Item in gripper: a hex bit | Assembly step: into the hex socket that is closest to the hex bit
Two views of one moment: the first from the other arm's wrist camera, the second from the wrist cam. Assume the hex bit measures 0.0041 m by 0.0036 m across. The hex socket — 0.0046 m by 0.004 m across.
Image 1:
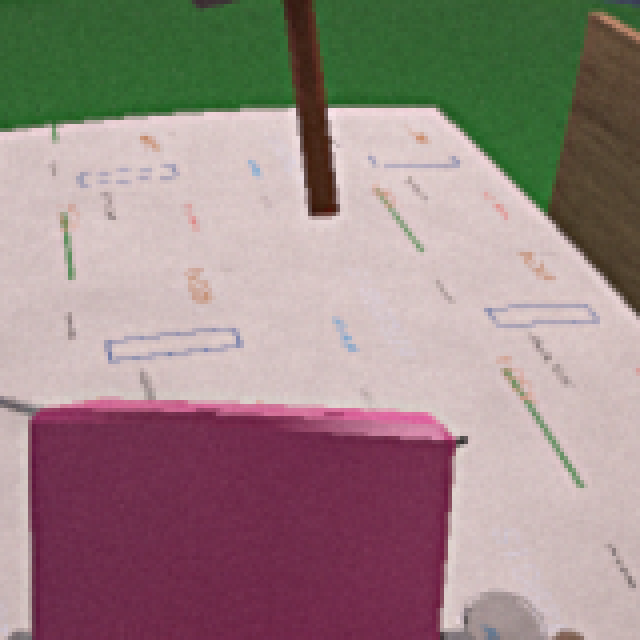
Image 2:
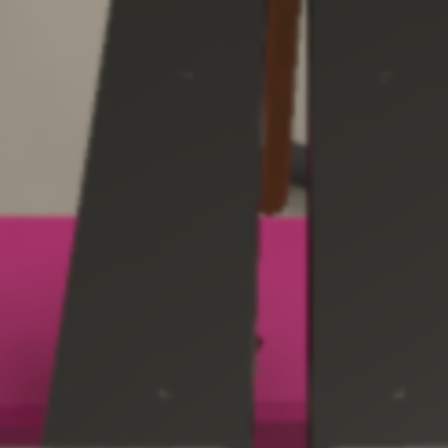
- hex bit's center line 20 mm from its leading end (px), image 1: [307, 72]
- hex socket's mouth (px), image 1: [329, 414]
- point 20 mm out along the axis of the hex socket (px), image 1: [335, 260]
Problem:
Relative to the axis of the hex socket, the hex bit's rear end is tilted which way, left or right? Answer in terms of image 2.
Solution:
left
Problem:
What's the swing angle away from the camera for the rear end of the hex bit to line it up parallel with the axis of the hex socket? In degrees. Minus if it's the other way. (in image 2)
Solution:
1
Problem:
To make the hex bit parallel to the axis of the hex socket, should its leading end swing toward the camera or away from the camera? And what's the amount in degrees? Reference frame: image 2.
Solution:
toward, 1°
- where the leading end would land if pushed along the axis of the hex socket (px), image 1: [316, 413]
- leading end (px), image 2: [270, 205]
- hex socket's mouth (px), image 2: [246, 341]
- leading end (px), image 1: [324, 215]
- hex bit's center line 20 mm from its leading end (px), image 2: [278, 85]
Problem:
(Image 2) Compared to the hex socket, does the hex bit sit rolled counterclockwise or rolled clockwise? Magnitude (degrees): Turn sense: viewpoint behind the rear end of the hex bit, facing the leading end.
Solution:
Can't tell exactly from this view: somewhere between 15° clockwise and 16° counterclockwise. A closer look or another angle would help.
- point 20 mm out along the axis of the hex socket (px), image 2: [275, 238]
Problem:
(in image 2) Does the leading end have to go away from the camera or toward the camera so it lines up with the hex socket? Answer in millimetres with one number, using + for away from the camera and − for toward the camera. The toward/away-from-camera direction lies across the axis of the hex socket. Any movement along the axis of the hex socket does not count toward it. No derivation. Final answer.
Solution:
0.5
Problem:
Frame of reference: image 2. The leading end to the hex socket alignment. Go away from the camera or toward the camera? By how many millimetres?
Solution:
away, 0.5 mm
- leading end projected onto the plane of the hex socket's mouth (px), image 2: [233, 341]
